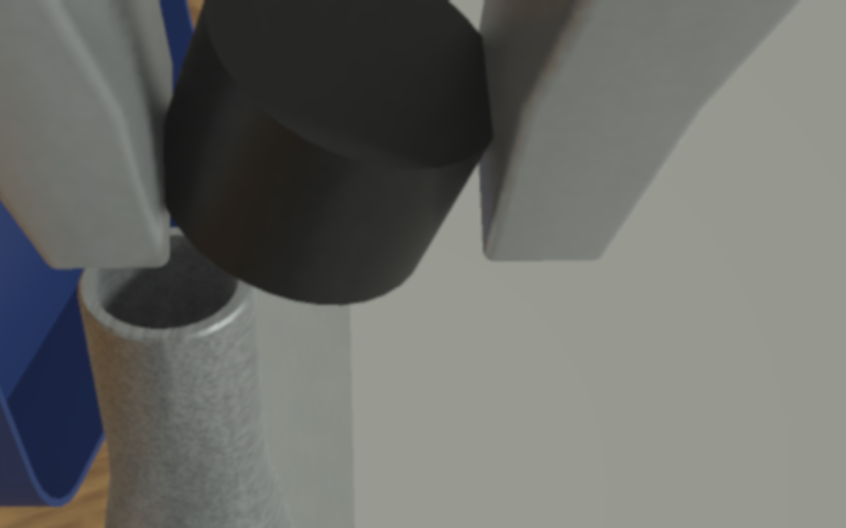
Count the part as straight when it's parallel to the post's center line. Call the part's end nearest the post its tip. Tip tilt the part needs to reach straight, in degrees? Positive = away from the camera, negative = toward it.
-10°
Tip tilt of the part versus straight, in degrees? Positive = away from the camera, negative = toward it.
+10°
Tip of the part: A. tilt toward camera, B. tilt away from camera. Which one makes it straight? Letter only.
A
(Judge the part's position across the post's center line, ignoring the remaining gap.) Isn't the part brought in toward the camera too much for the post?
Yes
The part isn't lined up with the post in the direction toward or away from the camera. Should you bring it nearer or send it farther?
Farther
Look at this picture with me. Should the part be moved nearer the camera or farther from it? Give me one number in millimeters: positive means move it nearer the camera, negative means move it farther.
-8.6 mm
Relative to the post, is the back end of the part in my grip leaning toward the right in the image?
Yes
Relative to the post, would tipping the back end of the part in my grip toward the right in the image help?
No
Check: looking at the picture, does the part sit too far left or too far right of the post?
Too far right
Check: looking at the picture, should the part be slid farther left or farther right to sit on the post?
Farther left
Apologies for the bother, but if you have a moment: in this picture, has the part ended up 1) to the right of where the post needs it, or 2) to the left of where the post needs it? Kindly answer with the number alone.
1
